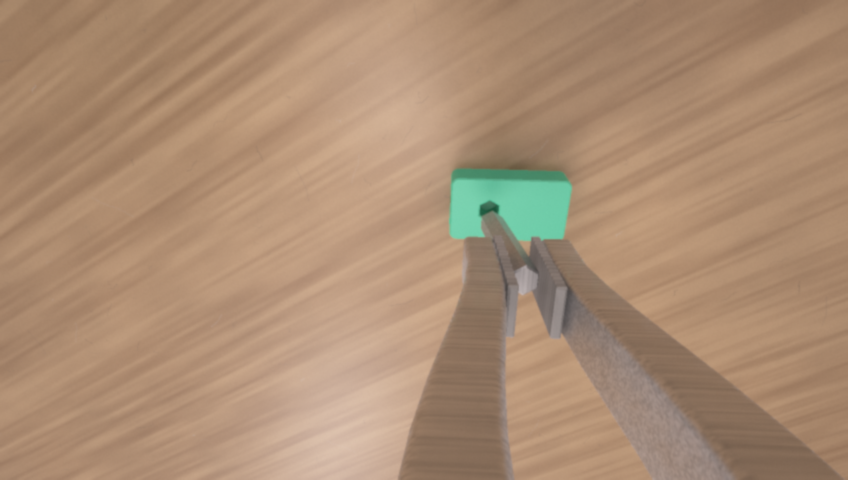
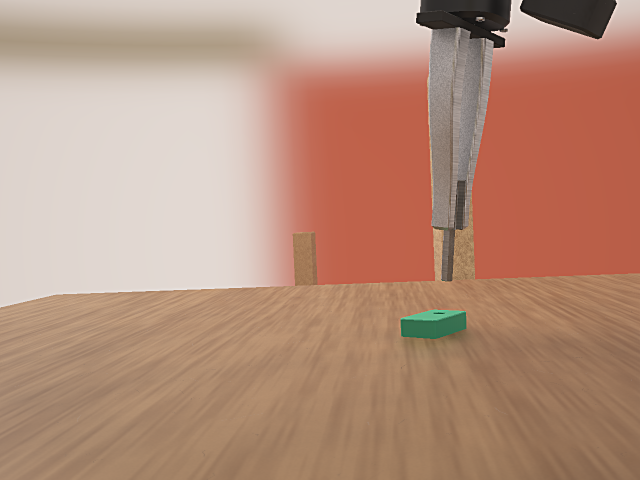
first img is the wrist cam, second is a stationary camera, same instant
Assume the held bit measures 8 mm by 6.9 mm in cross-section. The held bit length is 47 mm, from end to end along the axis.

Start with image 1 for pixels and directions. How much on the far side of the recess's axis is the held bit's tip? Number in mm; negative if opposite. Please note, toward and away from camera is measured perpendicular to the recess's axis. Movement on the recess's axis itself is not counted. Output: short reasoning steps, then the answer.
Image 1: leading end at [491, 222], recess at [489, 210]
Image 2: leading end at [446, 280], recess at [439, 313]
Let g be the gap along the axis, d the offset away from image 1's camera, and s the offset to the right in image 1
s ≈ -0.1 mm
In image 1 it looks 3.7 mm out along the axis: 0.42 g + 0.91 d = 3.7
In image 2 it looks 20.4 mm out along the axis: 0.99 g + 0.03 d - 0.13 s = 20.4
Solving: g = 20.8 mm, d = -5.5 mm
Answer: -5.5
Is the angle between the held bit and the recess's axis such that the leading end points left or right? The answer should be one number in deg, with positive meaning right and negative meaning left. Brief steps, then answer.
Leading end at [491, 222]
30 mm back along its center line: [510, 255]
If it were straight, that would be at [500, 268]
The difference has a component of 12.0 px right
At about 3.69 px/mm, that's 12.0 / 3.69 = 3.3 mm
Its back end leans asin(3.3 / 30) = 6° that way, so its leading end points left
Answer: -6
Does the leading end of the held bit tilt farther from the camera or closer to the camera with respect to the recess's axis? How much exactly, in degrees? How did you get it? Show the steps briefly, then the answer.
If it were straight, the held bit would be seen about 26° from end-on
It's seen about 20° from end-on
Its back end leans 26 - 20 = 6° closer to the camera, so its leading end points farther from the camera
Answer: farther, 6°
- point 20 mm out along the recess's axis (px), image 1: [494, 235]
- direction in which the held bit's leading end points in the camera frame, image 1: [-0.04, -0.34, 0.94]
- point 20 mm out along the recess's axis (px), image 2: [438, 281]
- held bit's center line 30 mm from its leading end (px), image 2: [449, 233]
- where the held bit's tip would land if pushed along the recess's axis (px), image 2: [447, 313]
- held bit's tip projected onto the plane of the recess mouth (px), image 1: [486, 197]
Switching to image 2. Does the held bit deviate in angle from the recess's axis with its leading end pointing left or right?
left
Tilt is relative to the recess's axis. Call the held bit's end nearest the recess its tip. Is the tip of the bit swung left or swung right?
It's swung left.
